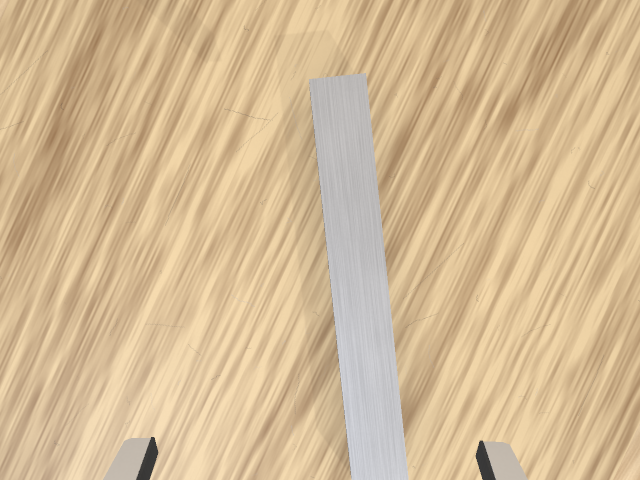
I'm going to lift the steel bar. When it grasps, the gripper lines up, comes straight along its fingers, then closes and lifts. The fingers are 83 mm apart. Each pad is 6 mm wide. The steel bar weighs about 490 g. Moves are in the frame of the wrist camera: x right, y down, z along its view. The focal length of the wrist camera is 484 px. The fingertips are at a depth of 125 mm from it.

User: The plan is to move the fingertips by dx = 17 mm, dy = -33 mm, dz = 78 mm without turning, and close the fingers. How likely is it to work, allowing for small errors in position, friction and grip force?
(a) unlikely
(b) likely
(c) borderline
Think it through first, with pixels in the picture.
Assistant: Open fingertips: (259, 288) and (456, 290)
Their height above the table: 11 mm
Way in: clear.
The fingers overlap it by 7 mm from their tips.
Width at the pads: 24 mm
Once gripped, the pads press on it about 5° from head-on.
Weight: about 490 g
Center of mass: (357, 282)
The pads can hold that.
Answer: b
